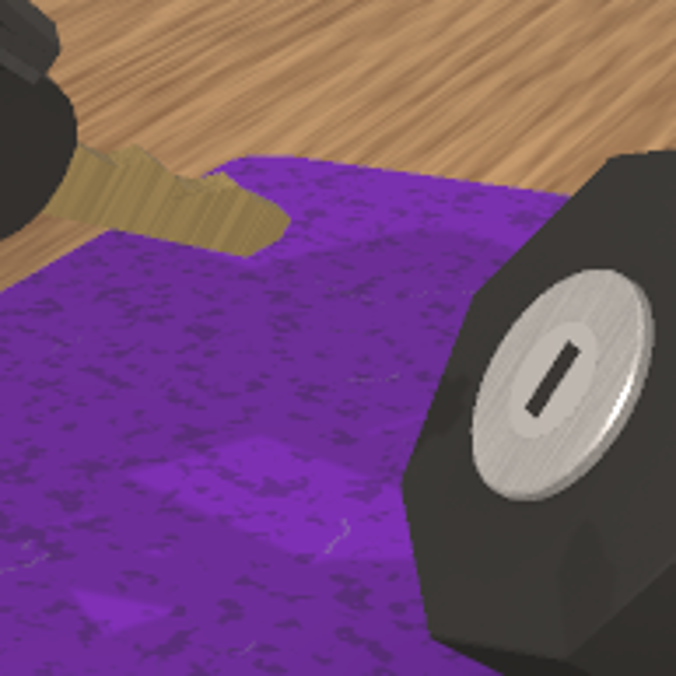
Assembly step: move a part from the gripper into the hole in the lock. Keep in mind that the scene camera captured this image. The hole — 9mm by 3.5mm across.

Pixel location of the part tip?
(278, 221)
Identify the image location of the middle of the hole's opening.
(552, 379)
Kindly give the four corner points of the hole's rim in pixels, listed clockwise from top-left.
(568, 340), (581, 350), (537, 419), (524, 408)
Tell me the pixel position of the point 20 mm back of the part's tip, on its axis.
(136, 188)
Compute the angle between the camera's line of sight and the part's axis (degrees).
46
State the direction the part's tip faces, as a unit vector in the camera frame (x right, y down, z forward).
[0.70, 0.15, 0.70]
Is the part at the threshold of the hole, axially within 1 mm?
no
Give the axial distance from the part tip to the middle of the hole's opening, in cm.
3.9
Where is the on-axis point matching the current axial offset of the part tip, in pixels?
(273, 219)
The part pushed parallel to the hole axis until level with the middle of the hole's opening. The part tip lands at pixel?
(558, 382)
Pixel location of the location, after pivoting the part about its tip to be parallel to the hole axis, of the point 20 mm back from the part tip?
(122, 131)
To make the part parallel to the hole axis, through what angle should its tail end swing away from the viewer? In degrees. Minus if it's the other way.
20
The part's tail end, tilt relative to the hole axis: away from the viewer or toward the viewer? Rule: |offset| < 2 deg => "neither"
toward
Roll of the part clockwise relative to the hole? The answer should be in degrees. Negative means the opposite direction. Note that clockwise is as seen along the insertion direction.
7
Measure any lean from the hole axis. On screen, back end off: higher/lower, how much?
Lower, 12°
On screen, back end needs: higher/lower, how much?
Higher, 12°
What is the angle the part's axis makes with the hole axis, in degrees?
23
